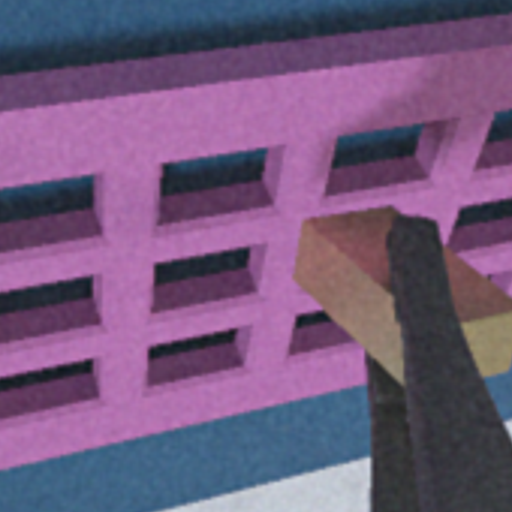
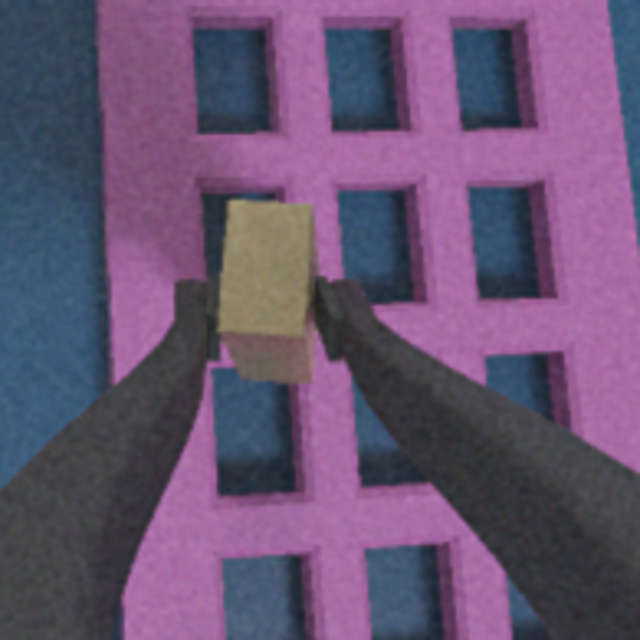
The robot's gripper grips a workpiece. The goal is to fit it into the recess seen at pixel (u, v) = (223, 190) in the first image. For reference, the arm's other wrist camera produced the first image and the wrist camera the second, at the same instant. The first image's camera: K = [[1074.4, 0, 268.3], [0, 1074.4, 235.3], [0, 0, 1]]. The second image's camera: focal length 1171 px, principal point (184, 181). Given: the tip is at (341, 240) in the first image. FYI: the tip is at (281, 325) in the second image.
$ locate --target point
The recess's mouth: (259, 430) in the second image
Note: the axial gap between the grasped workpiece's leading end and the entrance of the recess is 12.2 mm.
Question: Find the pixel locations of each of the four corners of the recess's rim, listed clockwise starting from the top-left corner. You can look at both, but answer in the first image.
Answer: (163, 168), (289, 149), (277, 211), (159, 231)
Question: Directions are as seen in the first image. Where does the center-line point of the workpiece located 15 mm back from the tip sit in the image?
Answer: (403, 293)
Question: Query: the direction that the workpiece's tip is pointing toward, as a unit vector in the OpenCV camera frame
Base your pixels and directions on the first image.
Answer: [-0.51, -0.47, 0.72]
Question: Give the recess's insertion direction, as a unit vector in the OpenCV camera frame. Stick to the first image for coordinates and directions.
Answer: [-0.34, -0.72, 0.61]
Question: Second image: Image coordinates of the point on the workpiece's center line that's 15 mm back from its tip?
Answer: (273, 298)
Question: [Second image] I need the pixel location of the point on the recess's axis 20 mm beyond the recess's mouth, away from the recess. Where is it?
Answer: (293, 431)
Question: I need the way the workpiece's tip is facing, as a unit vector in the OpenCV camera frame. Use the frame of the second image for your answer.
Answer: [0.14, 0.34, 0.93]
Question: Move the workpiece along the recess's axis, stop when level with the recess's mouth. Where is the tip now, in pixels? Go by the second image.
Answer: (261, 332)
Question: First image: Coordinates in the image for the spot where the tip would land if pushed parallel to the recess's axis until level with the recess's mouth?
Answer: (310, 182)
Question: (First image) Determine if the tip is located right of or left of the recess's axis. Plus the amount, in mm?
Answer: 12 mm right
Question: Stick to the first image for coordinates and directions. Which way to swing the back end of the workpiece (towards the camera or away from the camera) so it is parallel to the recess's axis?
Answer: Away
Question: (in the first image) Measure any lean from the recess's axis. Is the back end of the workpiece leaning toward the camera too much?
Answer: Yes
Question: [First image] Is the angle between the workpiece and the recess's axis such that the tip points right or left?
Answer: Left
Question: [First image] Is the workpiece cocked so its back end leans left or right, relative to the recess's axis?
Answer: Right
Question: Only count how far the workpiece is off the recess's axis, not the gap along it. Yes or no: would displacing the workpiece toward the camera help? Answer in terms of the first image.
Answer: Yes
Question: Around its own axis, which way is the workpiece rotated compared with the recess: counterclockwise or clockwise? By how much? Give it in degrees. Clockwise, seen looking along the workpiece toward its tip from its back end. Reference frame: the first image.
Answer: 8.8° clockwise
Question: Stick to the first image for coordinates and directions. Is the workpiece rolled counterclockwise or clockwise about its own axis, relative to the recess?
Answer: Clockwise
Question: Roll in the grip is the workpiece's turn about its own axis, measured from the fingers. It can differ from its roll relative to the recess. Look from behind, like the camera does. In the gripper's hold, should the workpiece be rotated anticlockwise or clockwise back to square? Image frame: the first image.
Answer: It should be rotated anticlockwise by 5.7 degrees.
